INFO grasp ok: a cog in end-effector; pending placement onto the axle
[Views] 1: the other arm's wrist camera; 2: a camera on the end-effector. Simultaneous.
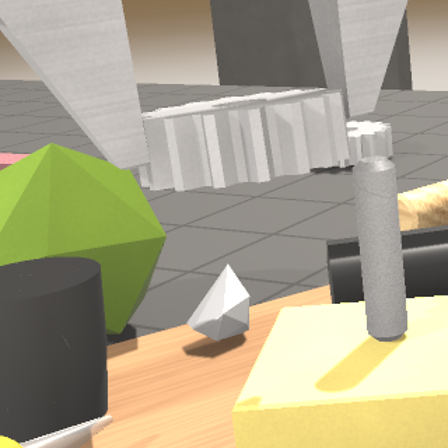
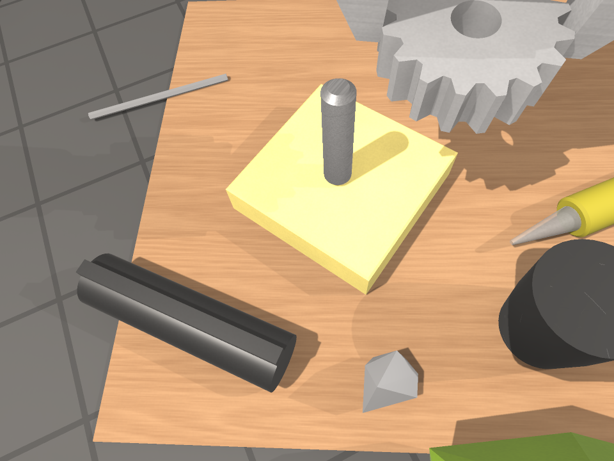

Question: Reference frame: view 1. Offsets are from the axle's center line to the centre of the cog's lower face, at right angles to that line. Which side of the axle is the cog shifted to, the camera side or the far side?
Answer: The camera side, 17 mm.

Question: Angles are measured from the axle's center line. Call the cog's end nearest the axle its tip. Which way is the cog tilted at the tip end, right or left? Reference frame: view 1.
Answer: Right

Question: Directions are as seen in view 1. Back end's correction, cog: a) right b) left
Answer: a

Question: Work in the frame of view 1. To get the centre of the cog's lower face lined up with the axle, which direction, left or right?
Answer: Right

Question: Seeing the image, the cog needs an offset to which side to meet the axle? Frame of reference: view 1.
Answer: The right

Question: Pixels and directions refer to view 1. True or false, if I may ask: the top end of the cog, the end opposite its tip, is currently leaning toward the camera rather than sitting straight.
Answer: False

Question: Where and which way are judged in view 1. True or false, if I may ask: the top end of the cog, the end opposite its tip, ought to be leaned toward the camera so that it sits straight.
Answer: True
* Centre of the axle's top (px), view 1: [372, 159]
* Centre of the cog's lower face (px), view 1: [249, 169]
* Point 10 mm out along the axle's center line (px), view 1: [369, 119]
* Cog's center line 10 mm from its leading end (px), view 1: [242, 124]
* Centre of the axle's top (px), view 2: [338, 86]
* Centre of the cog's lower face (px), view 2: [459, 62]
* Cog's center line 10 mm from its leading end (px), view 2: [470, 34]
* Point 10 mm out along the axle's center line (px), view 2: [338, 59]
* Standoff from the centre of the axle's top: 4 mm
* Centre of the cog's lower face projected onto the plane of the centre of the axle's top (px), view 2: [455, 74]
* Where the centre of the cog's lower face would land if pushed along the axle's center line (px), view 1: [251, 187]

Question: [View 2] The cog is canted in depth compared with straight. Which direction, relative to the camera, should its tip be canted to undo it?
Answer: Toward the camera

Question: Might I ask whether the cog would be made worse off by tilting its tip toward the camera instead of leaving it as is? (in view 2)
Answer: No
